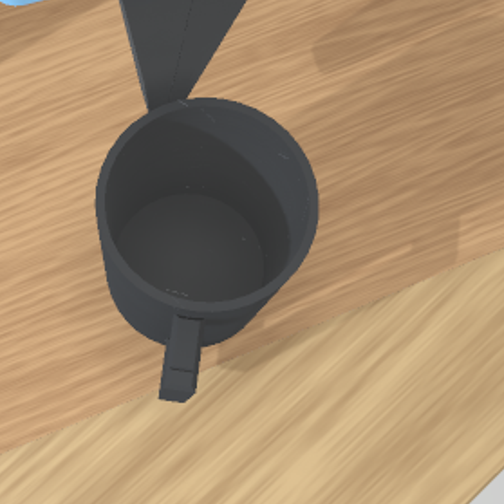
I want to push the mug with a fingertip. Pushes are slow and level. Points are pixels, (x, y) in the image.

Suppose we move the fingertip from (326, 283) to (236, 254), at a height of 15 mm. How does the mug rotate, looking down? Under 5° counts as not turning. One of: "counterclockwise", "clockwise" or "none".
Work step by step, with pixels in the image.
In the image, it goes mostly left.
The center of mass is at (192, 257). Projected to the push's height, it's at (188, 272).
The push's line passes above the center of mass.
Pushing left, above the center of mass, turns it counterclockwise.
Answer: counterclockwise
